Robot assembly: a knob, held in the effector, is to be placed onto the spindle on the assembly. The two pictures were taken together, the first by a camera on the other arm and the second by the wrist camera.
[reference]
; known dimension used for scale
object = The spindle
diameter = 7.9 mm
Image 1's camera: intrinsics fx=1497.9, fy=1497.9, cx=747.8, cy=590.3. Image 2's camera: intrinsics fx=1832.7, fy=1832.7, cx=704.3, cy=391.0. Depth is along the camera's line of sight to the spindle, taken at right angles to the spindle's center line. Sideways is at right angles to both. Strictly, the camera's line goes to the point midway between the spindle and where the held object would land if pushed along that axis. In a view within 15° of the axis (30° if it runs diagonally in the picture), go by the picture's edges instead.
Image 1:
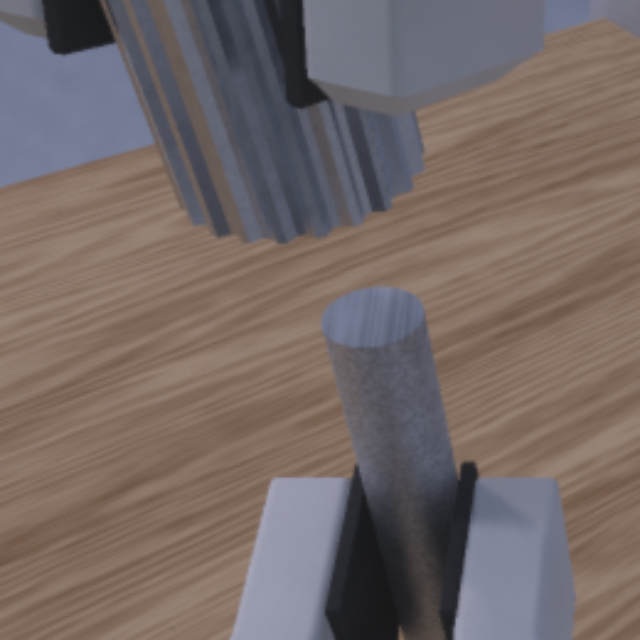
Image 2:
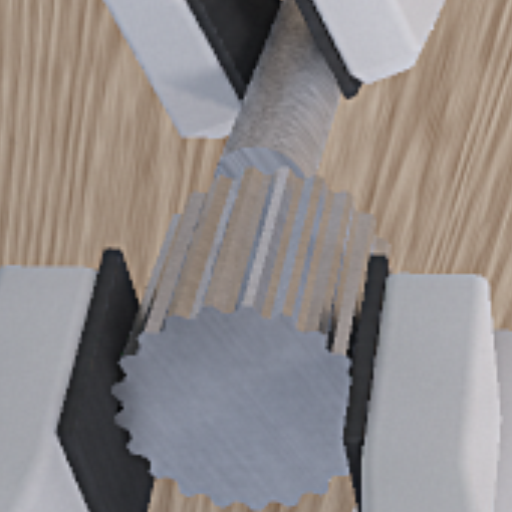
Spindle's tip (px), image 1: (372, 316)
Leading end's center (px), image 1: (303, 174)
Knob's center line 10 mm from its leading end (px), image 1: (262, 43)
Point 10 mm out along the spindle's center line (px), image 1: (346, 203)
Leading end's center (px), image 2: (279, 266)
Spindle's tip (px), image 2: (261, 188)
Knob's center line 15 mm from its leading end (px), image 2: (251, 376)
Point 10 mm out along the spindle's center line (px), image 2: (238, 253)
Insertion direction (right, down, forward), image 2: [-0.01, -0.60, 0.80]
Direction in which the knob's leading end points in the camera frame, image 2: [-0.05, -0.58, 0.81]
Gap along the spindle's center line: 0.0115 m
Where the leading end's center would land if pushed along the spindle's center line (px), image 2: (303, 191)
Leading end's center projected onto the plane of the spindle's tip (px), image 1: (336, 305)
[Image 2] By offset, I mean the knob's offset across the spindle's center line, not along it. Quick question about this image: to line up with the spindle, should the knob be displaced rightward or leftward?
It should be displaced leftward.
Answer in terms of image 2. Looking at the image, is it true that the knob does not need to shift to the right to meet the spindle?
Yes
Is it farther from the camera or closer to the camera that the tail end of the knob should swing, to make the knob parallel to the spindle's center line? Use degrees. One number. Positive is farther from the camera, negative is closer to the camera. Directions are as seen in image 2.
2
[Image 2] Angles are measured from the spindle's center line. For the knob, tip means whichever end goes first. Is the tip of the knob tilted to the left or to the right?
The tip is tilted to the left.
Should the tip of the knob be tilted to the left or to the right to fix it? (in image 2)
The tip should be tilted to the right.
